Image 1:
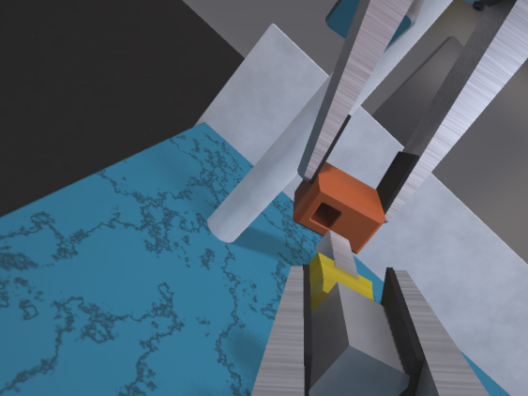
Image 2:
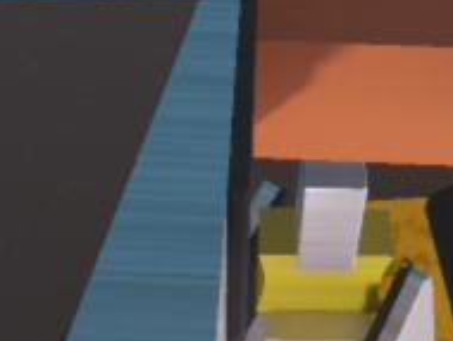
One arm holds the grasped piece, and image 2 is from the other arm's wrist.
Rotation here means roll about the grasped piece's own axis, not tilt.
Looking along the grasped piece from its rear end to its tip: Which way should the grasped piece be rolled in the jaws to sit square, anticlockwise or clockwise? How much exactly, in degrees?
30° anticlockwise
